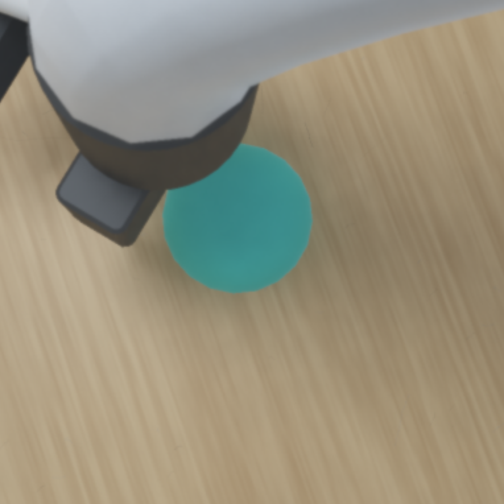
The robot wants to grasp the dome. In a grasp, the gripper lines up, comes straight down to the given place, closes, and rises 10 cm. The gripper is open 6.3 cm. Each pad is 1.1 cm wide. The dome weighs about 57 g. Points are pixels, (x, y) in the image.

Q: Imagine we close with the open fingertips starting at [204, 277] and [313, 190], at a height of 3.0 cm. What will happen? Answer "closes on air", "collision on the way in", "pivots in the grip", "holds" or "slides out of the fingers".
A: slides out of the fingers
